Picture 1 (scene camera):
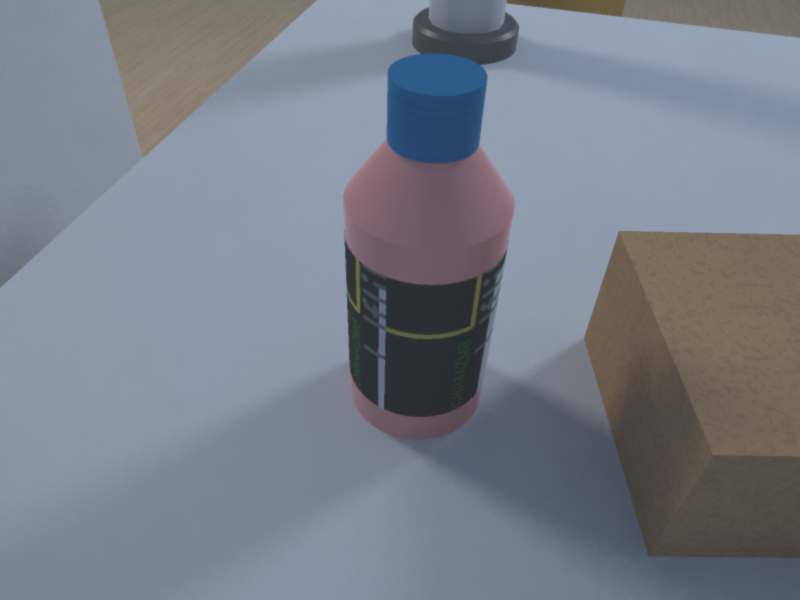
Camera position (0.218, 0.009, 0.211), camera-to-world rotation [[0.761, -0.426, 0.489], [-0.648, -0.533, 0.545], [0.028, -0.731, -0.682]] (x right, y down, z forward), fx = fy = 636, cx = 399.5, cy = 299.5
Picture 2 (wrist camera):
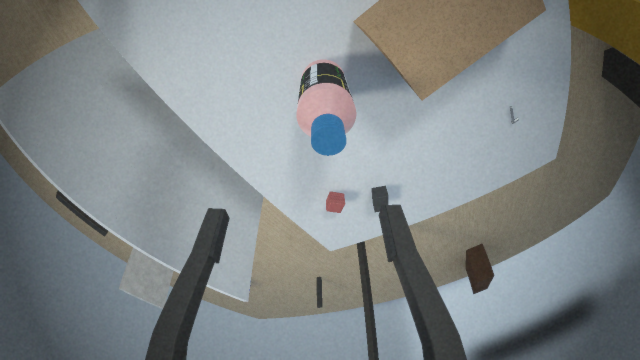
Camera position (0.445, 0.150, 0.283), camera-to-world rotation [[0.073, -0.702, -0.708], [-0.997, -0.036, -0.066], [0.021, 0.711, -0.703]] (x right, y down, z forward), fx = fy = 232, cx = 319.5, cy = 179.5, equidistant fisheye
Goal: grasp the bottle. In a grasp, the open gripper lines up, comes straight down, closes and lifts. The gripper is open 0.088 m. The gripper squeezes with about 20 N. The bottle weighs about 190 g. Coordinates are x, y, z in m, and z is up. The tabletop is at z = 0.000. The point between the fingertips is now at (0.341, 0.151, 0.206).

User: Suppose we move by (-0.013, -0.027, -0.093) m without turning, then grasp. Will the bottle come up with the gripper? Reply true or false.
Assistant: false
